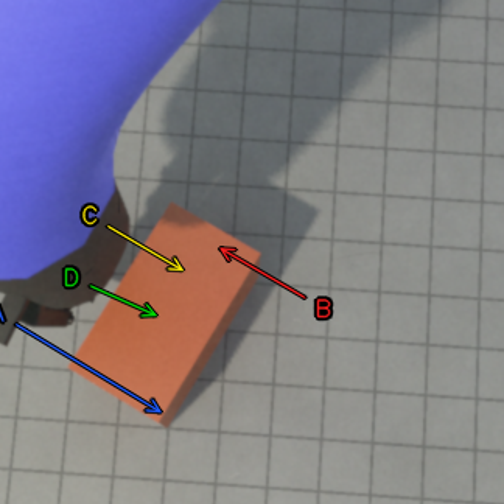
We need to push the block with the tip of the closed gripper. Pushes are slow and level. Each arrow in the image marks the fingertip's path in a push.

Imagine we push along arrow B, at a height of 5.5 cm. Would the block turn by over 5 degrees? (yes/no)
yes
